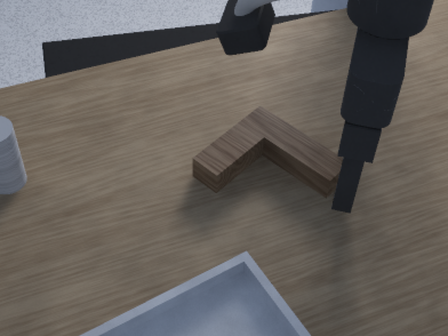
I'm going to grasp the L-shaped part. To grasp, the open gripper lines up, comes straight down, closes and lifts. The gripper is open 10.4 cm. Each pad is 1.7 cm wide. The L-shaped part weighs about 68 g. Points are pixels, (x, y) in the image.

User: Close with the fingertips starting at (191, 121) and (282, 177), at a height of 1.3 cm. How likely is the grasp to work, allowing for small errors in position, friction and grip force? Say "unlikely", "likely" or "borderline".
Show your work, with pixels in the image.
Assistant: Way in: clear.
The fingers overlap it by 1.1 cm from their tips.
Width at the pads: 2.9 cm
Once gripped, the pads press on it head-on.
Weight: about 68 g
Center of mass: (268, 152), 2.9 cm horizontally from the middle of where it's gripped
The pads can hold that.
Answer: likely
